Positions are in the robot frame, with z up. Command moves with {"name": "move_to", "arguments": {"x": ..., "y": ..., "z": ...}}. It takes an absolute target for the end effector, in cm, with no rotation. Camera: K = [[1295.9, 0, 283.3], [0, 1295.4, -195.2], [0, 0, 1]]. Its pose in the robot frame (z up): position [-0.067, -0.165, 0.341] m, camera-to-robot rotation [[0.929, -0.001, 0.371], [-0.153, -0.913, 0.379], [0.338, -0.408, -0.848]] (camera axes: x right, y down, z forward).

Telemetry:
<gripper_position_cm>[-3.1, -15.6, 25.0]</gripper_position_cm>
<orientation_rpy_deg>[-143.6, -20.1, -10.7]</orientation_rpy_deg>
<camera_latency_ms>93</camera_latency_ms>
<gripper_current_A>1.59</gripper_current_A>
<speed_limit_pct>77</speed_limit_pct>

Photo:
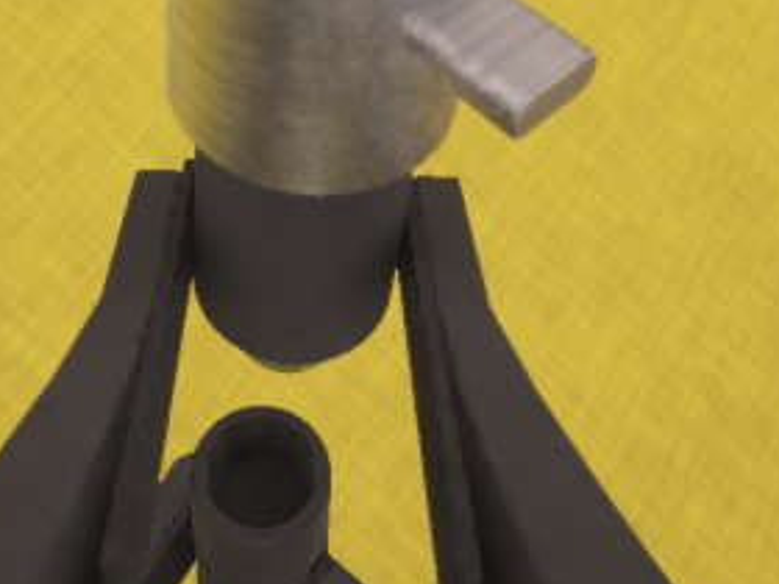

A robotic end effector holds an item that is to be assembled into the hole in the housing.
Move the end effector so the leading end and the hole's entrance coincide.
{"name": "move_to", "arguments": {"x": -2.9, "y": -16.6, "z": 23.4}}
